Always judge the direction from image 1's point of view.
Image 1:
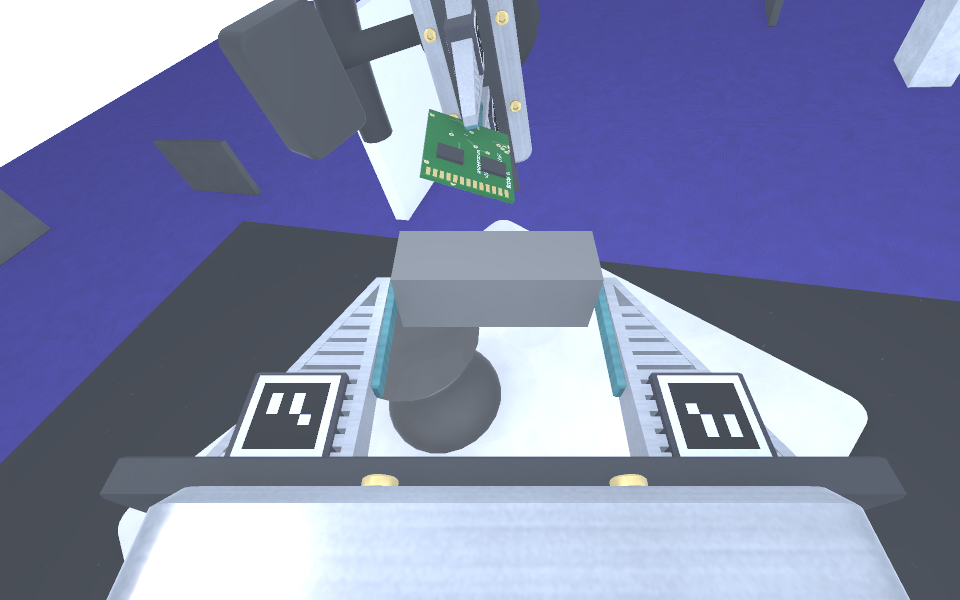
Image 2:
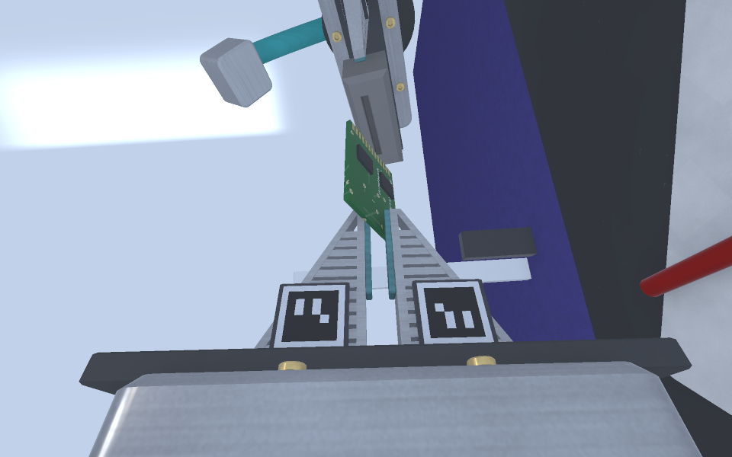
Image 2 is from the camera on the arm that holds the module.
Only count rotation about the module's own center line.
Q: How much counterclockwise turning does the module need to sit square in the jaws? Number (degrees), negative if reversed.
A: 31.8
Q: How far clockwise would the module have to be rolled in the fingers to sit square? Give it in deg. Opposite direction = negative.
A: -31.8
